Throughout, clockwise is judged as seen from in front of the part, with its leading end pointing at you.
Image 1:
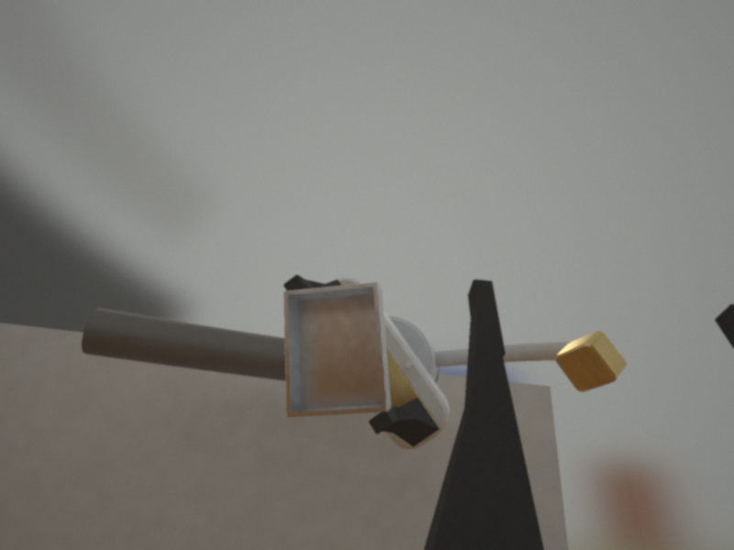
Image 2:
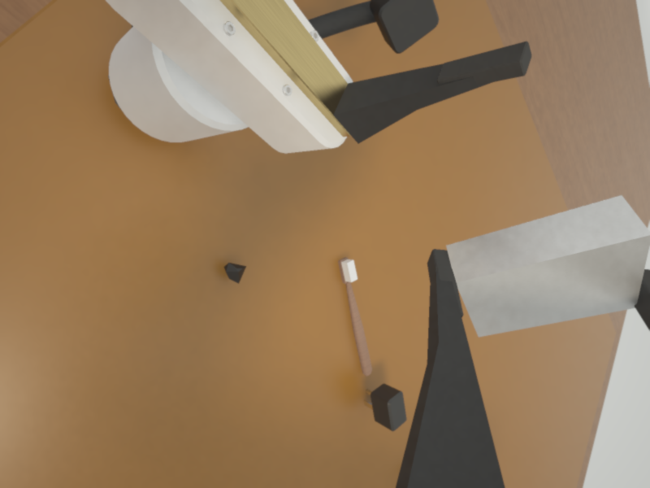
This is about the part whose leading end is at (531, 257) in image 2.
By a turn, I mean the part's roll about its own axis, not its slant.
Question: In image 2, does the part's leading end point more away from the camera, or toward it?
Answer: Away
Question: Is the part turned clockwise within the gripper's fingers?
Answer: Yes
